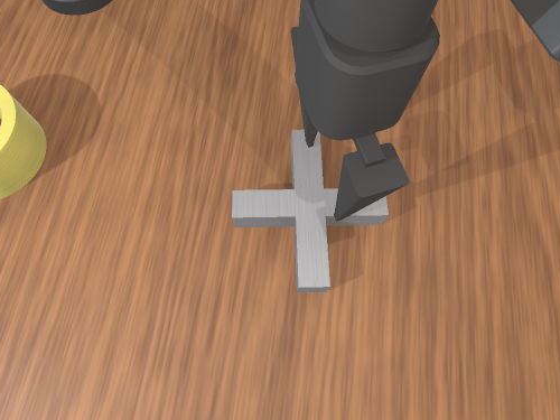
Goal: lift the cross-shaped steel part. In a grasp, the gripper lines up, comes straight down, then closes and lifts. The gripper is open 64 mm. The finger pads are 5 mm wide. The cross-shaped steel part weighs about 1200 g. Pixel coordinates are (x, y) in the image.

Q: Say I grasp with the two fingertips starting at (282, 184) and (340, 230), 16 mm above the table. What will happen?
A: It's held firmly, and lifts cleanly.
